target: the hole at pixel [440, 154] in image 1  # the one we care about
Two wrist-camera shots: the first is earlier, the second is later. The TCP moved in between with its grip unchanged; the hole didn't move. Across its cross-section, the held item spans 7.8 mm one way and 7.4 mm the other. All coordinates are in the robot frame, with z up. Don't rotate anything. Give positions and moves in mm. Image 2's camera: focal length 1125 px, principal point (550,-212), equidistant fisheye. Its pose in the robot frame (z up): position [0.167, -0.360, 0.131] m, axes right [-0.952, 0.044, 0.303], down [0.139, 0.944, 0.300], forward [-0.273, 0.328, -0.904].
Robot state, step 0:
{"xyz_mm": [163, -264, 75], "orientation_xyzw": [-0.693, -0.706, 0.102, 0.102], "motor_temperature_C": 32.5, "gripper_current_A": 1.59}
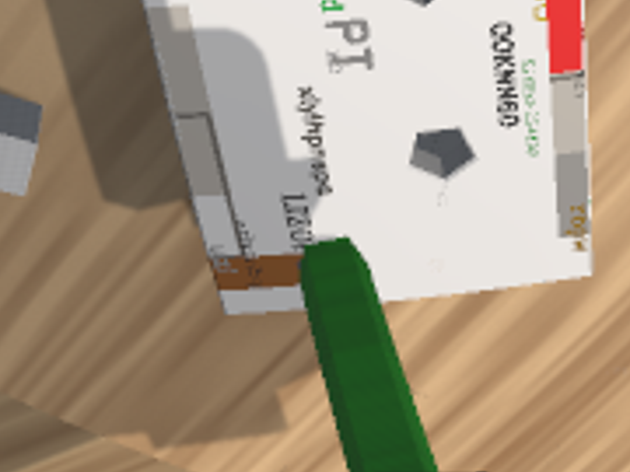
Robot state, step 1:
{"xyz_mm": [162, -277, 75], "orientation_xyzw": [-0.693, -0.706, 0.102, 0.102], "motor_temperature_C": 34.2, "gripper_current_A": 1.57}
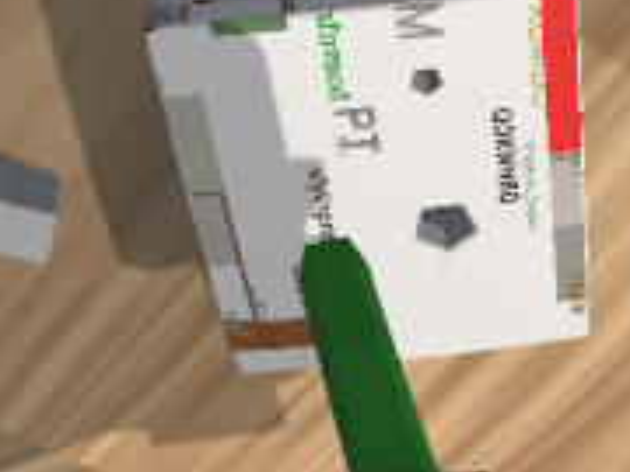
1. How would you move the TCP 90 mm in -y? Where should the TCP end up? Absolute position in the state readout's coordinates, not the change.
[162, -367, 75]
